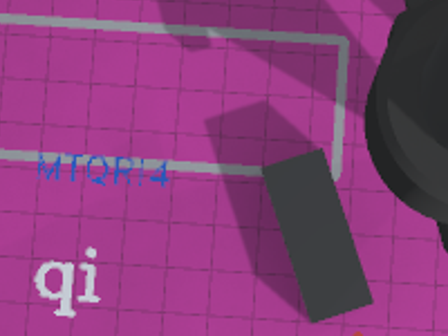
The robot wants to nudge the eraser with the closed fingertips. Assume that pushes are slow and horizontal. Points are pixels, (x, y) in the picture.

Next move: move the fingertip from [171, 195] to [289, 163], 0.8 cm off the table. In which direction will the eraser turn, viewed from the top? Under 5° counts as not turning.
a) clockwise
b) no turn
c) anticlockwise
a

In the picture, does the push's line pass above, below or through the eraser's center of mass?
Above it
